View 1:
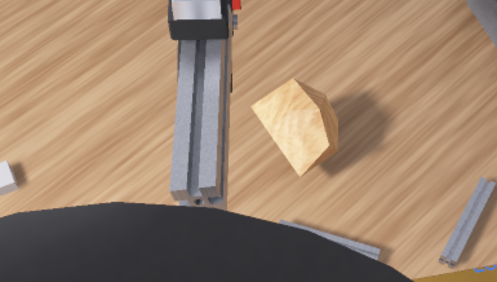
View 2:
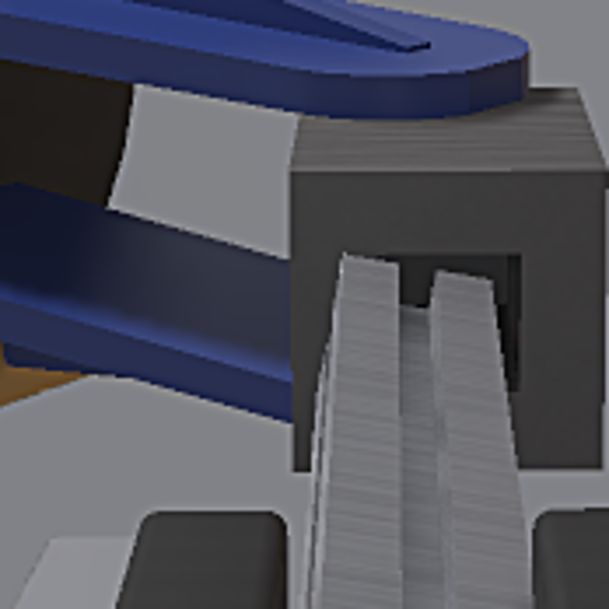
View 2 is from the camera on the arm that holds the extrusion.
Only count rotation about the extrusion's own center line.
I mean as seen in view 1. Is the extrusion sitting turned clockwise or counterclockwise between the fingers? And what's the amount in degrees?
11° counterclockwise

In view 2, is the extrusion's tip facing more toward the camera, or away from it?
Away

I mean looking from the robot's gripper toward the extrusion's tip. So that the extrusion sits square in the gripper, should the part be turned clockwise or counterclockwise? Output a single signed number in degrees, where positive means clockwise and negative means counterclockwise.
-11

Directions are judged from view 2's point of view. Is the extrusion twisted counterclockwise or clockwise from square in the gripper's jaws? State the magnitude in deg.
11° clockwise

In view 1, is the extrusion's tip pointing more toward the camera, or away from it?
Toward
